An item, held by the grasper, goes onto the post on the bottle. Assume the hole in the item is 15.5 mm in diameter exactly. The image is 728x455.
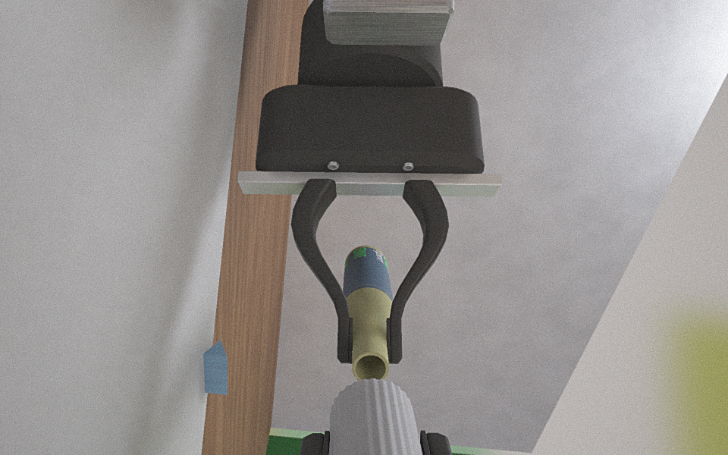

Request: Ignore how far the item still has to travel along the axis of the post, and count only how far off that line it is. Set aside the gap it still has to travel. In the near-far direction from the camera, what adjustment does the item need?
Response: Move it farther from the camera.
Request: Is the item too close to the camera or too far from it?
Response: Too close
